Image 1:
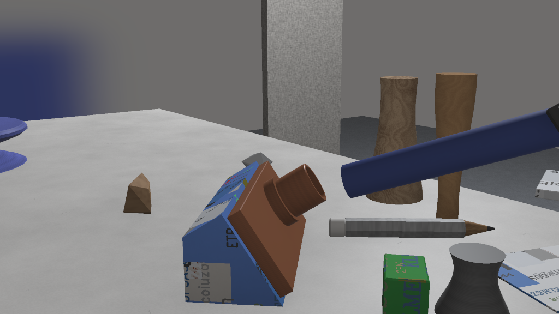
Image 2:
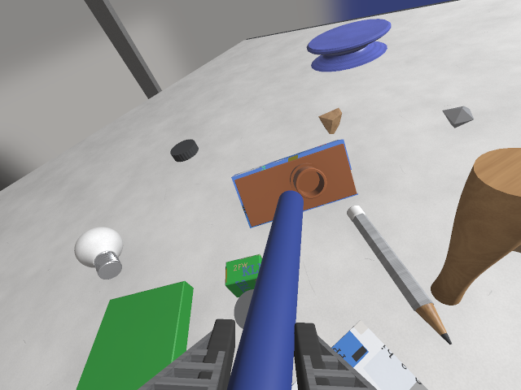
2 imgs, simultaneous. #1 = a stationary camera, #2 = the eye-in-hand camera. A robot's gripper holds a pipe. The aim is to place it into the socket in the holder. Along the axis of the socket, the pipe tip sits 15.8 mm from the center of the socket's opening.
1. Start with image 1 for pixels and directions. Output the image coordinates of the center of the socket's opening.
(315, 181)
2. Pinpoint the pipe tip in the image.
(347, 181)
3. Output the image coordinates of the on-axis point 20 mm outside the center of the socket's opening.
(351, 161)
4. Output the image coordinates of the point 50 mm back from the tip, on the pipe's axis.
(459, 152)
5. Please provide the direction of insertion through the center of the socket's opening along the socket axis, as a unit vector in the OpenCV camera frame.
[-0.84, 0.50, 0.21]
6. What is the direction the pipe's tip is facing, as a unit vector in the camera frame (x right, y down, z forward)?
[-0.88, 0.26, 0.40]
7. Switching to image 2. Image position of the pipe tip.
(290, 201)
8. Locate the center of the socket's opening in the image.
(311, 183)
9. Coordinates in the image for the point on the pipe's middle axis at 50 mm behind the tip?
(281, 256)
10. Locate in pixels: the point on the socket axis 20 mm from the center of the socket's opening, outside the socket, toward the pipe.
(317, 188)
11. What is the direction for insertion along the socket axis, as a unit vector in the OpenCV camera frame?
[0.04, -0.20, 0.98]
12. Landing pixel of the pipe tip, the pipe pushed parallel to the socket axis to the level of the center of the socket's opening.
(288, 196)
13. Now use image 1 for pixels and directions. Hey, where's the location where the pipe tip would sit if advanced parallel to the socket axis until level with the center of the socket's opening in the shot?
(317, 198)
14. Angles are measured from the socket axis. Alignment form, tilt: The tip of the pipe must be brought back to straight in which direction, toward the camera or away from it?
The tip must be brought back 11° toward the camera.
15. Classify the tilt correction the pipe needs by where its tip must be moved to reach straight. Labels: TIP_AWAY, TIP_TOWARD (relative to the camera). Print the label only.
TIP_TOWARD
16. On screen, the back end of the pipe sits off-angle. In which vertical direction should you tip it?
Up
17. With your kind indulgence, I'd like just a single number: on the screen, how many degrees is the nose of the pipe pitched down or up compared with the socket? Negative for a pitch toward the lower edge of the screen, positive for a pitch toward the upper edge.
+14°
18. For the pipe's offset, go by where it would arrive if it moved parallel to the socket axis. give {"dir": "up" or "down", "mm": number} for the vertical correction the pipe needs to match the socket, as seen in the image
{"dir": "up", "mm": 7}
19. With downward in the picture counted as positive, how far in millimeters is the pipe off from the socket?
+7 mm
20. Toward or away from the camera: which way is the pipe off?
Toward the camera
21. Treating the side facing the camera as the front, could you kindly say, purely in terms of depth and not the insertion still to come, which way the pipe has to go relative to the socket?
Toward the back
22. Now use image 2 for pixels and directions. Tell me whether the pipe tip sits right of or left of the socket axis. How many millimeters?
left, 15 mm
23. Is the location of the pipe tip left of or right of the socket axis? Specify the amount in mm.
left, 15 mm
